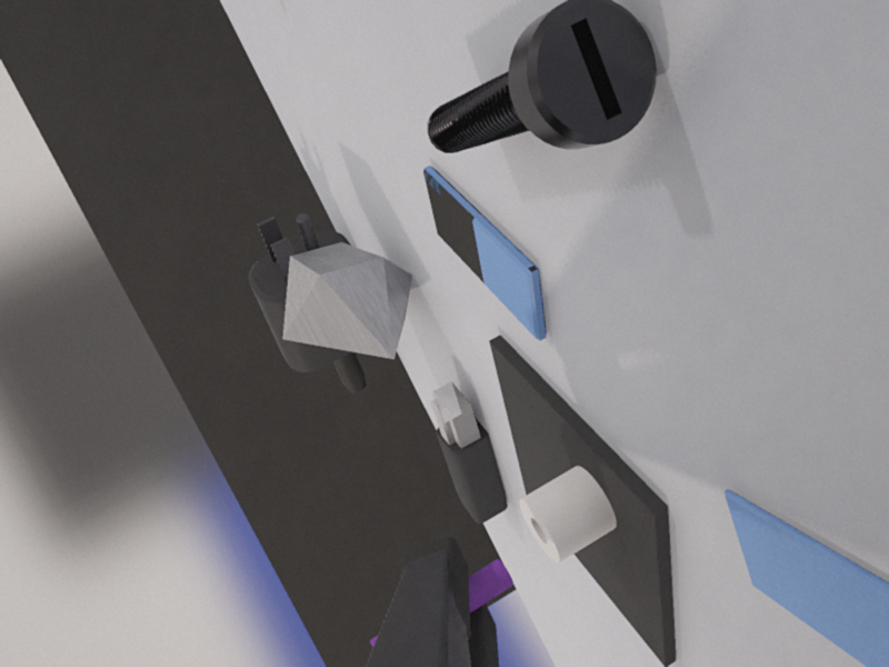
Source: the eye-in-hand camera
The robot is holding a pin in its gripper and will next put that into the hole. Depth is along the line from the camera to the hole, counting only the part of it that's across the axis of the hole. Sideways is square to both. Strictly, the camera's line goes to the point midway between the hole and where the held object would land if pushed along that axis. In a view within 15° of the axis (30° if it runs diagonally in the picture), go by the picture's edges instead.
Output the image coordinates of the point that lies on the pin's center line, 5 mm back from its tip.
(484, 585)
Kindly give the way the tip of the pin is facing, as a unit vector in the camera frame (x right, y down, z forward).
[0.85, -0.47, 0.23]
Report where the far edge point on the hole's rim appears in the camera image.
(536, 532)
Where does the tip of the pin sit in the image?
(505, 571)
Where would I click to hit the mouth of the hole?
(539, 530)
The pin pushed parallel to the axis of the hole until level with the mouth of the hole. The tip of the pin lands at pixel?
(548, 545)
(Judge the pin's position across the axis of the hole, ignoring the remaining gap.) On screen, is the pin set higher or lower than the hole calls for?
lower
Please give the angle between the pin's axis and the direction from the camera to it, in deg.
81°
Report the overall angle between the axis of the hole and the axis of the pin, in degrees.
1°
